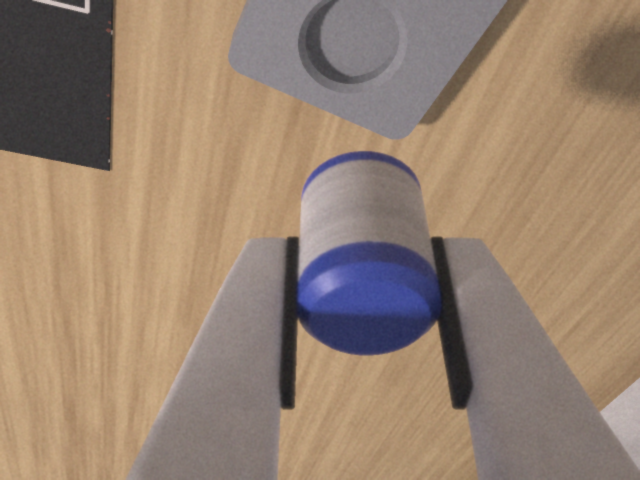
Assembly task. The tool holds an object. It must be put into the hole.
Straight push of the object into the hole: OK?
Yes. It's lined up and straight, so guide it straight in.
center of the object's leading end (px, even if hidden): [360, 193]
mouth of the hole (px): [352, 45]
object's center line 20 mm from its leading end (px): [365, 266]
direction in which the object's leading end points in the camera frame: [0.01, -0.70, 0.71]
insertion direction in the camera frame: [0.00, -0.70, 0.71]
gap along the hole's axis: 64.2 mm
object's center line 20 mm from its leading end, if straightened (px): [366, 266]
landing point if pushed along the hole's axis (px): [349, 43]
